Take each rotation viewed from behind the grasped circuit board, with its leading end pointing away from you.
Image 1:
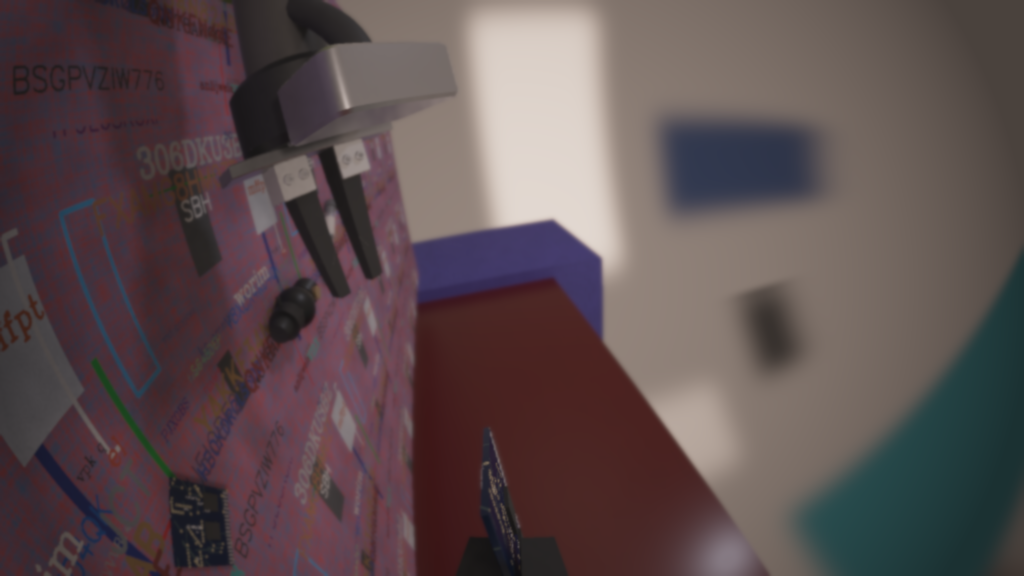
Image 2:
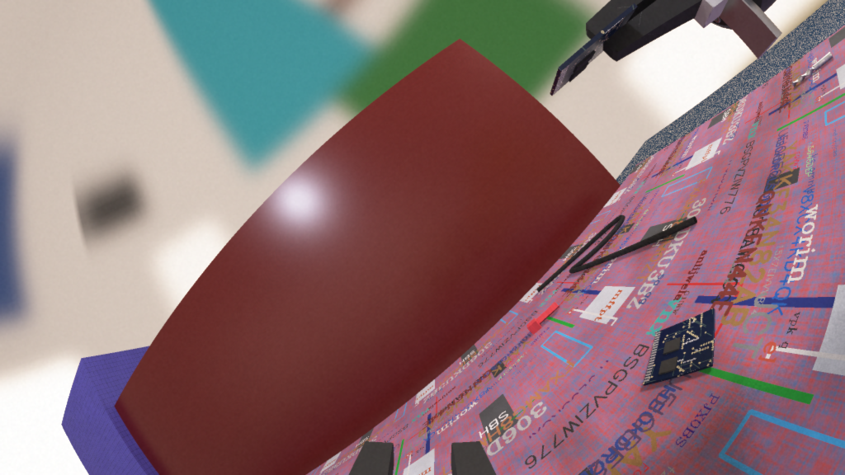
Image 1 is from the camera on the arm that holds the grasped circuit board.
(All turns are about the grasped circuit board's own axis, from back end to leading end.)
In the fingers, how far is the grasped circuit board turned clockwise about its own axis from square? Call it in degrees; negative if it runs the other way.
-14
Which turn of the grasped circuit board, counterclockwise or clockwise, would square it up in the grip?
clockwise
